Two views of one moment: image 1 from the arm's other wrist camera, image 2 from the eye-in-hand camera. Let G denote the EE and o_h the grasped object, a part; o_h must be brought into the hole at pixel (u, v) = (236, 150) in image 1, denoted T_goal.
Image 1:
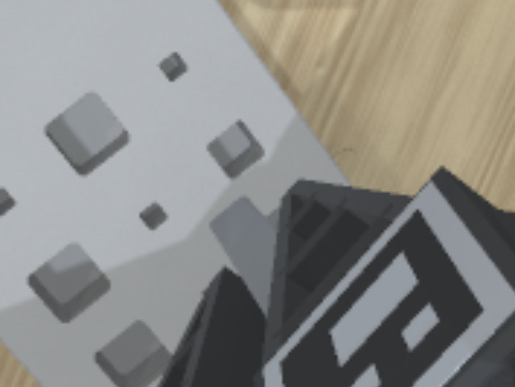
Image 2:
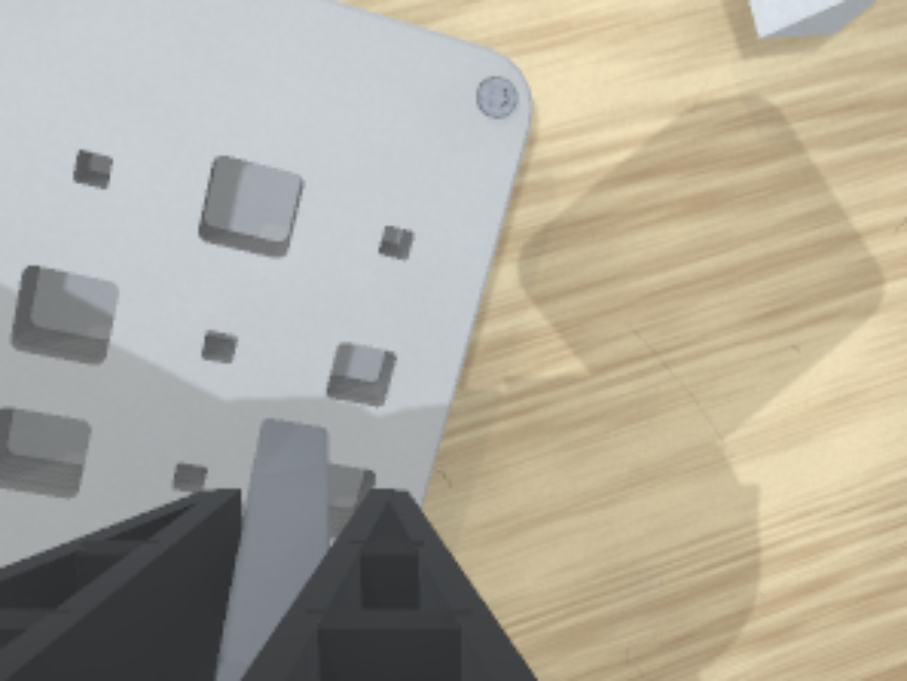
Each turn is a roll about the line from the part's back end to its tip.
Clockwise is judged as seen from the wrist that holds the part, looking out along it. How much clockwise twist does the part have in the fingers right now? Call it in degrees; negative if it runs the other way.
14.4
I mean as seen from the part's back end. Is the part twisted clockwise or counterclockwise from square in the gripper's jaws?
clockwise
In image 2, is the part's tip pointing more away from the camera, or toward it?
away
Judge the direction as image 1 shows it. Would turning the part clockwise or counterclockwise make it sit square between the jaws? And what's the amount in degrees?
14.4 deg counterclockwise
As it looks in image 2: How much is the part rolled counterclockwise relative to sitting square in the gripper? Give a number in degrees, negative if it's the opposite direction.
-14.4
